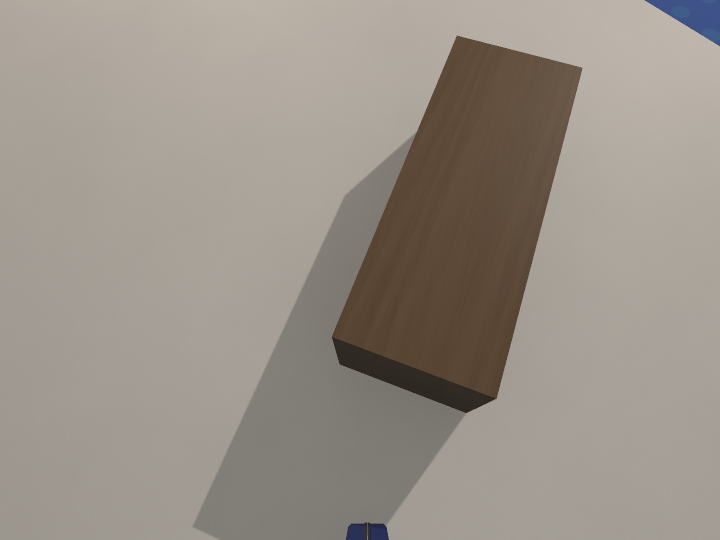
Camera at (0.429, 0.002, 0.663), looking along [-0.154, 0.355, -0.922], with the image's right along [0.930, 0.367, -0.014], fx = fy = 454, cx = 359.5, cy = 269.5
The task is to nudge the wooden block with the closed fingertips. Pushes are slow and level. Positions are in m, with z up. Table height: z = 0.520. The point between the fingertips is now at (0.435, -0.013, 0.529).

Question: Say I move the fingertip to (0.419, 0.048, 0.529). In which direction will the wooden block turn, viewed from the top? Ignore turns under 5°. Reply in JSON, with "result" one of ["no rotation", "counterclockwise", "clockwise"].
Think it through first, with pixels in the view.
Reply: The push goes from (367, 528) to (391, 296).
In the view, it goes mostly up.
The center of mass is at (461, 215). Projected to the push's height, it's at (456, 227).
The push's line passes left of the center of mass.
Pushing up, left of the center of mass, turns it clockwise.
Answer: {"result": "clockwise"}
